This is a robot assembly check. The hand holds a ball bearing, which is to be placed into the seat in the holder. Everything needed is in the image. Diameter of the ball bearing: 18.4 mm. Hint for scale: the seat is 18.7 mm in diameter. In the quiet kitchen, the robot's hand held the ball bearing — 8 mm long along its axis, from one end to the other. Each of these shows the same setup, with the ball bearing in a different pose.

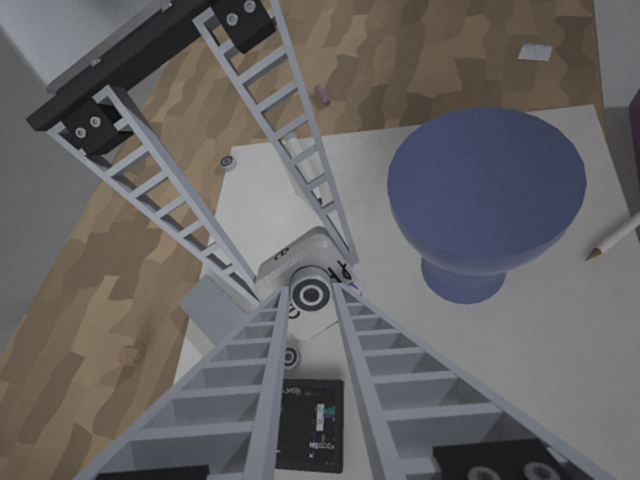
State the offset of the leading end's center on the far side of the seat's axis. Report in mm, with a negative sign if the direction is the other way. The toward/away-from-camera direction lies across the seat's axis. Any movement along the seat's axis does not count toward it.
0.0
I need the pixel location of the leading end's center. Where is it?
[310, 286]
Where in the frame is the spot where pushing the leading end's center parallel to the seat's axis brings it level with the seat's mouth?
[310, 284]
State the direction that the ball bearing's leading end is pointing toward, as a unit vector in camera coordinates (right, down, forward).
[-0.05, -0.37, 0.93]
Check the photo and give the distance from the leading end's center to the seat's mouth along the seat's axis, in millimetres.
1.7 mm

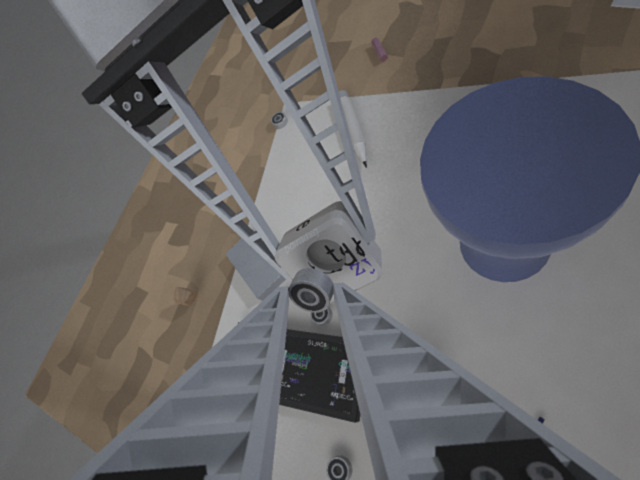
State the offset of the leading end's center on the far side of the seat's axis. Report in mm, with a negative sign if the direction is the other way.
3.9
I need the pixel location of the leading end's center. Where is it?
[314, 284]
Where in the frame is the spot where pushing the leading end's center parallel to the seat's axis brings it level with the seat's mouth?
[319, 262]
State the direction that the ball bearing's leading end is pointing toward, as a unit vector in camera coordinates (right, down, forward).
[0.31, -0.59, 0.74]
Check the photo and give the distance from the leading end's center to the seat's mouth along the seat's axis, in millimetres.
17.5 mm

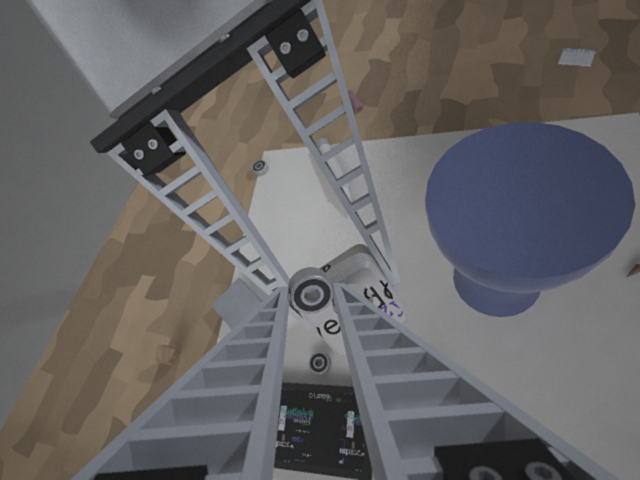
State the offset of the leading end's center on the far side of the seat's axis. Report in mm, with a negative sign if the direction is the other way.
-10.5
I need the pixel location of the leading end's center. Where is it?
[309, 285]
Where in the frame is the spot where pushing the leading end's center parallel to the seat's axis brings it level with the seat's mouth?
[309, 283]
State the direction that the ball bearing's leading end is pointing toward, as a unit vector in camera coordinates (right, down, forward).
[-0.19, -0.39, 0.90]
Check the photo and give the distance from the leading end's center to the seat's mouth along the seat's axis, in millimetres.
2.5 mm
